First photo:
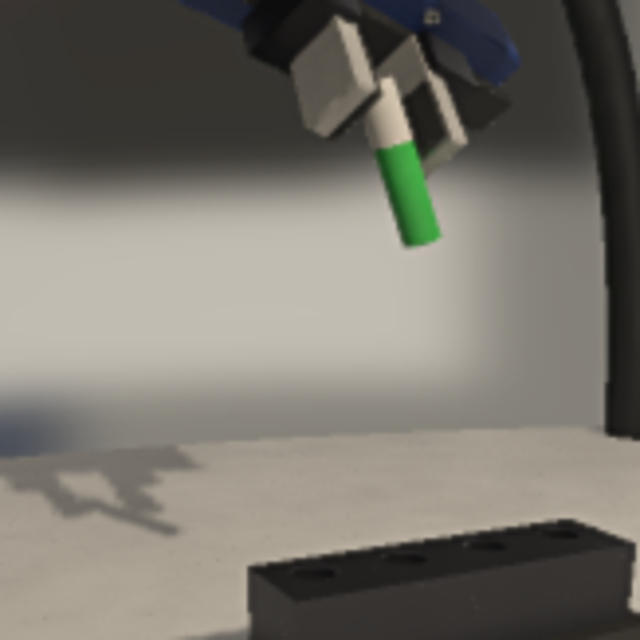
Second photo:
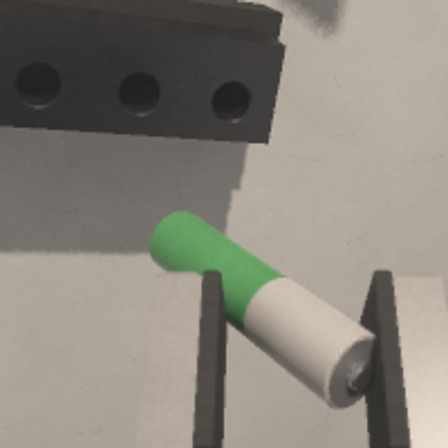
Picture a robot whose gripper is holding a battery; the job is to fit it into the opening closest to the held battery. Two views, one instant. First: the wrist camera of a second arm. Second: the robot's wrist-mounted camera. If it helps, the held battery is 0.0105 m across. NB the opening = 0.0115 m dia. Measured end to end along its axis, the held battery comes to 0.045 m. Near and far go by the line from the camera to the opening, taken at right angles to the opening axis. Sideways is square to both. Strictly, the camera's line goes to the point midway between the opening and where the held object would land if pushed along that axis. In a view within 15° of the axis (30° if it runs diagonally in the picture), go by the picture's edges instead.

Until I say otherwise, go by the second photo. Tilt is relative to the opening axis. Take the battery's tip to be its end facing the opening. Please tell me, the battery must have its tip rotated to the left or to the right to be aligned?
To the right.

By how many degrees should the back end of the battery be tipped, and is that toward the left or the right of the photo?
18°, toward the left.

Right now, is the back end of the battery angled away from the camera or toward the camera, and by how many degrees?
Away from the camera, 9 degrees
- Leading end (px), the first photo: [422, 242]
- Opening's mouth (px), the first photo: [404, 557]
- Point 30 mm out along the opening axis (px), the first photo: [407, 447]
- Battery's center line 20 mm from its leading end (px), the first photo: [400, 169]
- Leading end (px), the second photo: [174, 238]
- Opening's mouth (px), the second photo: [140, 94]
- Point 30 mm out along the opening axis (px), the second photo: [159, 127]
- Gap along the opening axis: 83.7 mm
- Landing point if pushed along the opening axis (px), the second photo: [114, 103]
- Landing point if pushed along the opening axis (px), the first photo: [419, 550]

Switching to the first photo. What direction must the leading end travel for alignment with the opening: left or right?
Left

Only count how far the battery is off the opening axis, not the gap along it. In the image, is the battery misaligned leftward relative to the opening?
No
